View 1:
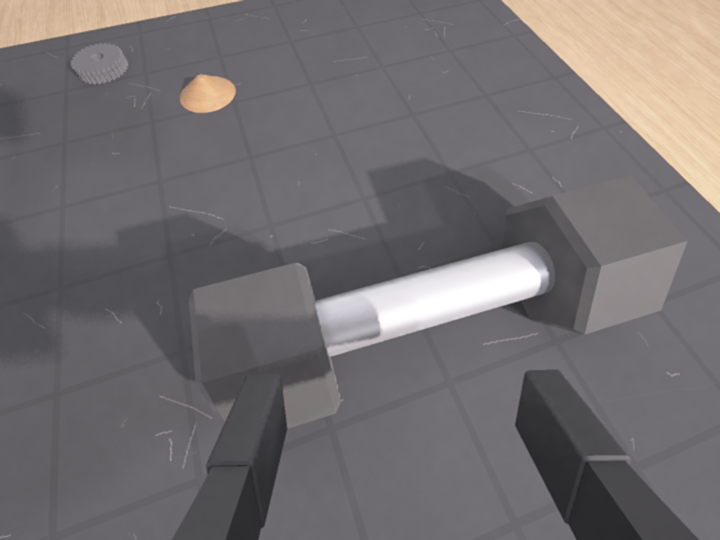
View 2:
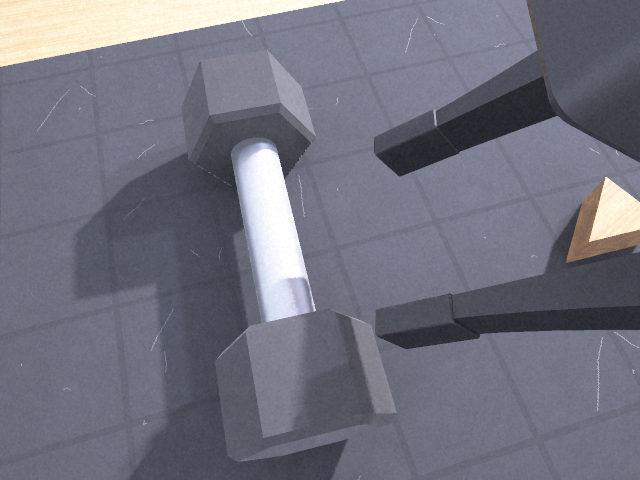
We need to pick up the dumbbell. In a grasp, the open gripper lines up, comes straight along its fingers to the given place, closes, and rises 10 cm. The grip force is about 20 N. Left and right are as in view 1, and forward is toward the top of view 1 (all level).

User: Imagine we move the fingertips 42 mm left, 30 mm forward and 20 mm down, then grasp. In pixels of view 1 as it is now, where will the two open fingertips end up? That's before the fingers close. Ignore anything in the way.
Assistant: (184, 323) and (359, 320)

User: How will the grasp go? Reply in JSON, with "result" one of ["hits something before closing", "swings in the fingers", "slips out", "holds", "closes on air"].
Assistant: {"result": "slips out"}
